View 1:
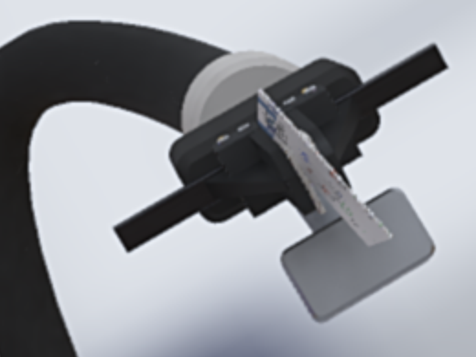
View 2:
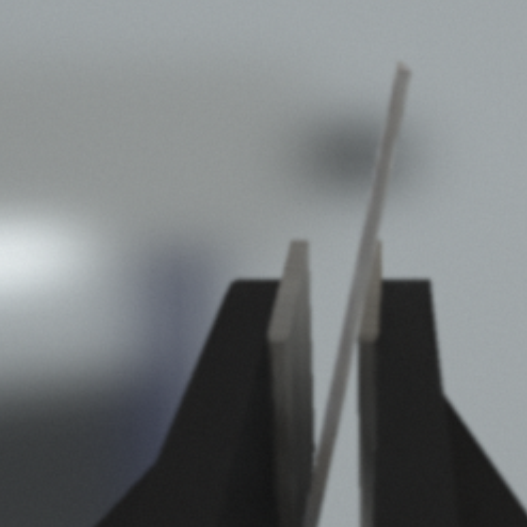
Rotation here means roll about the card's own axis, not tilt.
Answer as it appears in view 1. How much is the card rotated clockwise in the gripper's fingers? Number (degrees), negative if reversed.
-12
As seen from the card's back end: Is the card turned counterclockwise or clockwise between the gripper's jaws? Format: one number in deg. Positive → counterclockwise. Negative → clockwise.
-12
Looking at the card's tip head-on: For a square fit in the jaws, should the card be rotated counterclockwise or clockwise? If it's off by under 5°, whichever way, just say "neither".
clockwise
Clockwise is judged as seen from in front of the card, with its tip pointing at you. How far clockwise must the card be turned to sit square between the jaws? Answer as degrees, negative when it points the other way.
12
